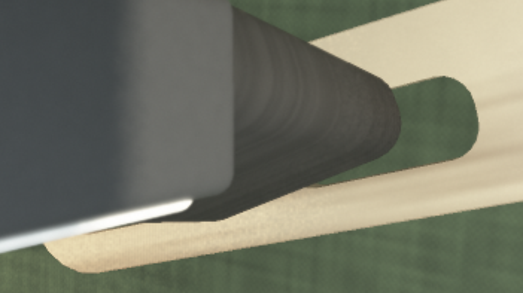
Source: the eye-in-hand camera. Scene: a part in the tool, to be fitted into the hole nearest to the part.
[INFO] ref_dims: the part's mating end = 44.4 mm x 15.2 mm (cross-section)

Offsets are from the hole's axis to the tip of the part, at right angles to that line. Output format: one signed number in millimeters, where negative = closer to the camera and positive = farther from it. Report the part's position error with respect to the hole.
3.8
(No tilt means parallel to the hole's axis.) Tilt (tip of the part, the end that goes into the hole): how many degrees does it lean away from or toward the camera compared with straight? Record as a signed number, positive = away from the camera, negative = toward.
4°
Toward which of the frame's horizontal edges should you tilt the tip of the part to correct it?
Toward the top edge
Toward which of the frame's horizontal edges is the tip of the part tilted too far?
Toward the bottom edge
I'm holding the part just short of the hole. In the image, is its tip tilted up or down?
Down
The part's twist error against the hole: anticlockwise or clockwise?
The twist error is anticlockwise.
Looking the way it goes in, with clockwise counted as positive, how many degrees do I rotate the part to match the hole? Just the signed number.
+9
